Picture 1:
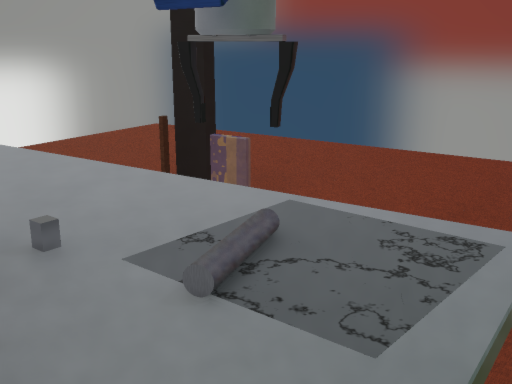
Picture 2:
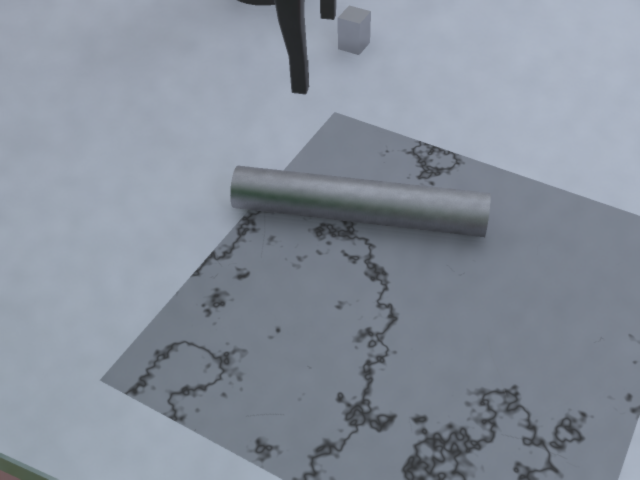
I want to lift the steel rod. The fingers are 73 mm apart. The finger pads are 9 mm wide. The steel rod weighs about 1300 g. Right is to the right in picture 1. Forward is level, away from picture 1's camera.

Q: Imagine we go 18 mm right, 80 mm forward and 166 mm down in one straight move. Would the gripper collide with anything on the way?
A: Yes
